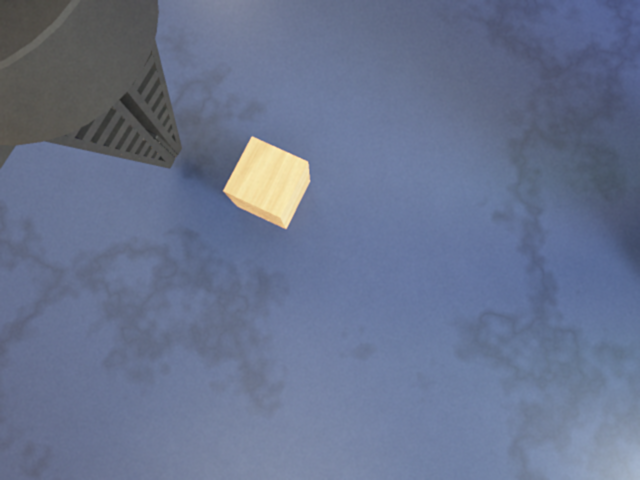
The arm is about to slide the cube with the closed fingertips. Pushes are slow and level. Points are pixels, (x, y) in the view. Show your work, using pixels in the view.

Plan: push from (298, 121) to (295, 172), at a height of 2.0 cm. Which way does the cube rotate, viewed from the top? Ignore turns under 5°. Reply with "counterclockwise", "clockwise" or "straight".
Center of mass: (270, 185)
Looking along the push, its line passes 1.2 cm left of the center of mass.
Pushing on the left turns it clockwise.
Answer: clockwise
